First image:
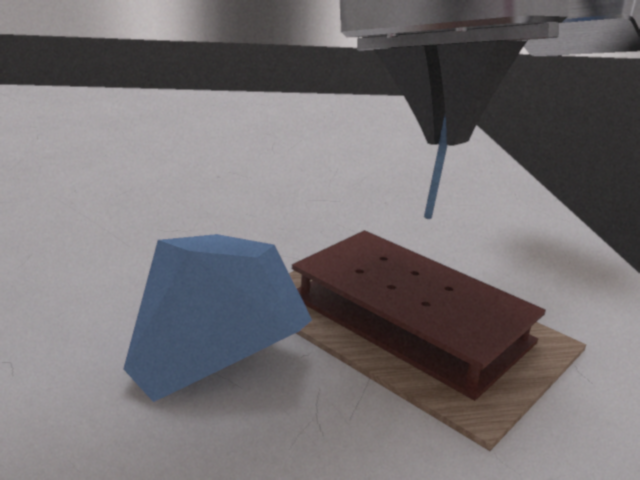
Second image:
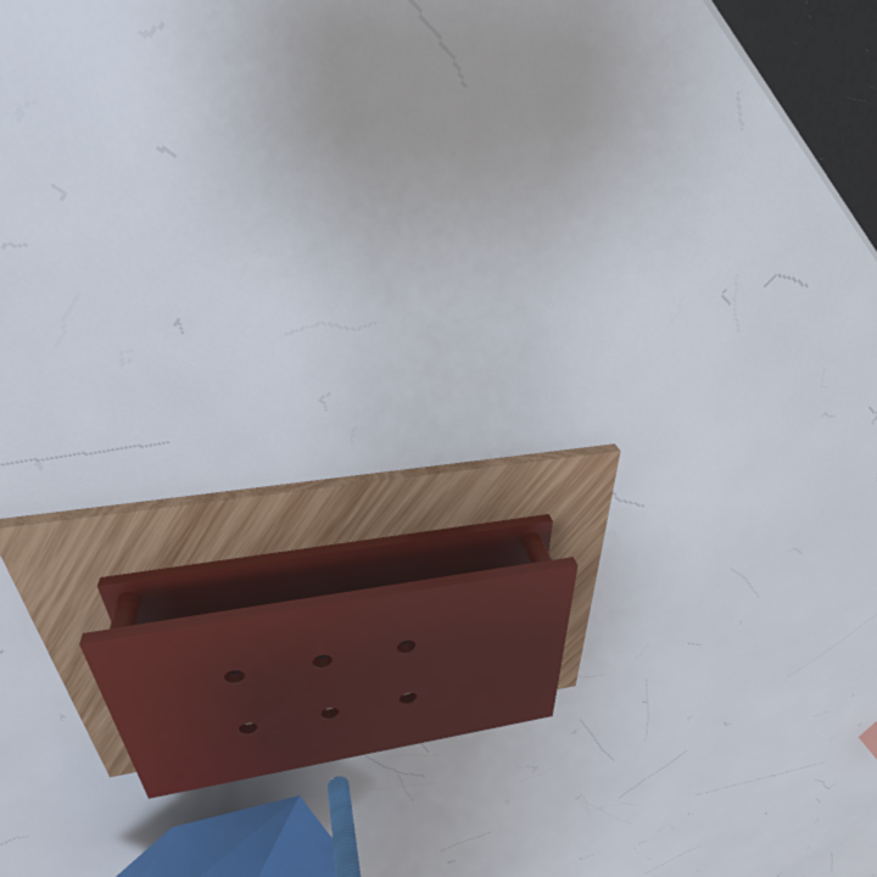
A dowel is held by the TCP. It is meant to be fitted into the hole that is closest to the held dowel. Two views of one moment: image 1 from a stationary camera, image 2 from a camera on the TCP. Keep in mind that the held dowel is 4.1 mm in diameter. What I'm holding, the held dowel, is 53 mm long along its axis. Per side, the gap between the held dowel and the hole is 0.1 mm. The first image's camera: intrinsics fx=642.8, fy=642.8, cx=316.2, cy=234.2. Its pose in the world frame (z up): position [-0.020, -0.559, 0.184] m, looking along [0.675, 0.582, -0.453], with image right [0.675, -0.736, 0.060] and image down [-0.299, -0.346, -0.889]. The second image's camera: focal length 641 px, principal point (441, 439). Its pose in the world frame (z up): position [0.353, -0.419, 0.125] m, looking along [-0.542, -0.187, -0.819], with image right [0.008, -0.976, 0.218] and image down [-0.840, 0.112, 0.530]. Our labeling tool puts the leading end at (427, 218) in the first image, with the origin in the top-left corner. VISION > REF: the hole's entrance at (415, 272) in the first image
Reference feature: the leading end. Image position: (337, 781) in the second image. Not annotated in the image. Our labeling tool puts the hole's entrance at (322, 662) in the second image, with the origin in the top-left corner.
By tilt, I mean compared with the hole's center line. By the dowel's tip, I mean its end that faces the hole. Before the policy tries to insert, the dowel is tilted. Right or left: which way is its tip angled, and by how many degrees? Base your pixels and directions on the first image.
Left, 3 degrees
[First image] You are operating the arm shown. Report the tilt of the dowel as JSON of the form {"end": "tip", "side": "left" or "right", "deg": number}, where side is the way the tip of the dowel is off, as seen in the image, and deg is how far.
{"end": "tip", "side": "left", "deg": 3}
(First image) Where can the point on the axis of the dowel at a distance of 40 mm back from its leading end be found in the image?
(444, 139)
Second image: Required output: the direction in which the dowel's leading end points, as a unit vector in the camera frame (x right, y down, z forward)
[-0.24, -0.48, 0.85]
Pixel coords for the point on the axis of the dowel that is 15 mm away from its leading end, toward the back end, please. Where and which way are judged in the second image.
(346, 860)
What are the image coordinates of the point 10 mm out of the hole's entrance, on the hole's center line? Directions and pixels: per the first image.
(417, 255)
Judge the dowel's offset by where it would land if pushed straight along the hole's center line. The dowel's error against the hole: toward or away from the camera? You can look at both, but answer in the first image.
Away
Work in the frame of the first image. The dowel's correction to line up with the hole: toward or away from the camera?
Toward
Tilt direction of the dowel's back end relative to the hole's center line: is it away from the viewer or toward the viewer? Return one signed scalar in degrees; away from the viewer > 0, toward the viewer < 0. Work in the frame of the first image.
2
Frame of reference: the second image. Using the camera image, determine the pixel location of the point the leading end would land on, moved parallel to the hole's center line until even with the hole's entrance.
(326, 655)
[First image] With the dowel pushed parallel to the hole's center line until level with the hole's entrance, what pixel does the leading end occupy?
(419, 272)
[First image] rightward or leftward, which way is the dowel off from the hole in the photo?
rightward
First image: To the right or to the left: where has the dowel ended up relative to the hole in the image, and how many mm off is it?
To the right, 2 mm
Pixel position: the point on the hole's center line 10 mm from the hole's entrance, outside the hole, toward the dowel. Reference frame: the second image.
(325, 698)
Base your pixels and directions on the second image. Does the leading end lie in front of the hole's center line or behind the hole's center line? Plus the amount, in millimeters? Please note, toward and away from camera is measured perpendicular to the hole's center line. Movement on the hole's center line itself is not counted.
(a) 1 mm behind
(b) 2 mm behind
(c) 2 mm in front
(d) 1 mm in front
c
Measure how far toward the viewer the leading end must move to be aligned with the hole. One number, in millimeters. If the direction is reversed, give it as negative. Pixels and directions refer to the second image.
-2
